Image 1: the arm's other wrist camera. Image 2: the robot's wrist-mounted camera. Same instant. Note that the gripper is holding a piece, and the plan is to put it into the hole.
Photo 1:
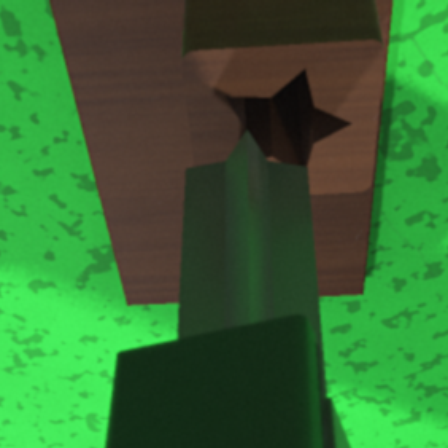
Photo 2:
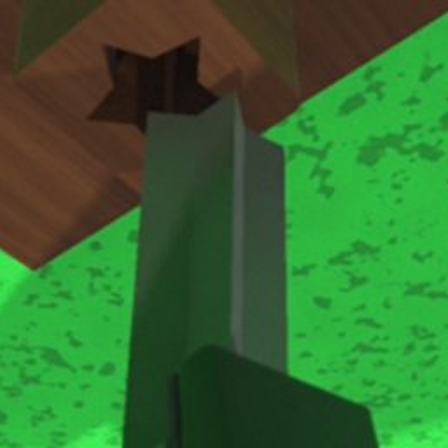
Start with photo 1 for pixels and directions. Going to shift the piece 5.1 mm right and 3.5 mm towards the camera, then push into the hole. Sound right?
Not yet. Swing the piece's tail end 2.8 degrees away from the camera, pivoting on its tip. Turn it 14.9 degrees clockwise, as seen from its tail end. Then make that move, and push it straight in.
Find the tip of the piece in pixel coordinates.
(246, 182)
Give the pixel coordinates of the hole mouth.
(283, 127)
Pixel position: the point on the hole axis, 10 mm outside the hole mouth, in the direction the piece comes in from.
(286, 179)
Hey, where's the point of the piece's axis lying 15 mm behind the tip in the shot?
(247, 263)
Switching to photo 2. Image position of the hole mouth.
(156, 95)
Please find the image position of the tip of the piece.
(209, 143)
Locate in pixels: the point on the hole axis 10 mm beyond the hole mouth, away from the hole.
(155, 159)
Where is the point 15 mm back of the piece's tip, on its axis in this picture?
(206, 250)
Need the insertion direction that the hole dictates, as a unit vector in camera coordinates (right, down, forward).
[0.03, -0.87, 0.50]
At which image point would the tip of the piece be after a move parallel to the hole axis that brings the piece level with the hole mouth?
(209, 106)
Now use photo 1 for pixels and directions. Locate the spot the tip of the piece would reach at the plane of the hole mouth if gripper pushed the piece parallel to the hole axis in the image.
(245, 151)
